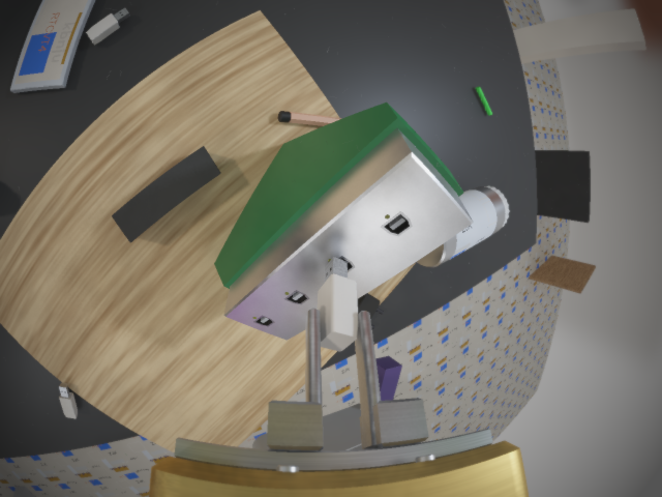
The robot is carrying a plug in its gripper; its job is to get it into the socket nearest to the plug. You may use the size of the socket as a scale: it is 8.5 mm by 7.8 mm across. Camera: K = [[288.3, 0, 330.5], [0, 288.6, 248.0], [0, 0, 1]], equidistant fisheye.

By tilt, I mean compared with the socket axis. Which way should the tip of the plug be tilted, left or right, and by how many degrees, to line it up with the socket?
Left, 2 degrees

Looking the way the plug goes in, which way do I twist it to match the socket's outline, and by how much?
Clockwise, 15°

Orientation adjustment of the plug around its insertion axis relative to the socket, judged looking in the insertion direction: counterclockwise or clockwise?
clockwise

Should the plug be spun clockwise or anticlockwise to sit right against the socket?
clockwise

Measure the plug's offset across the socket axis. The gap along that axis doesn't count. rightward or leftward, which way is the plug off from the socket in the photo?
leftward

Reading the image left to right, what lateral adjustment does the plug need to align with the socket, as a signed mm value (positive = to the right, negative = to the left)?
+2.2 mm

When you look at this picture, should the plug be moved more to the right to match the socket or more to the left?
right

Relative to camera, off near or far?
Near

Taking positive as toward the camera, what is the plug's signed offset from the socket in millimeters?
+2.7 mm

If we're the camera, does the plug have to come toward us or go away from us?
away from us

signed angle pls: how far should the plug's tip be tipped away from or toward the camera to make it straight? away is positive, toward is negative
-3°
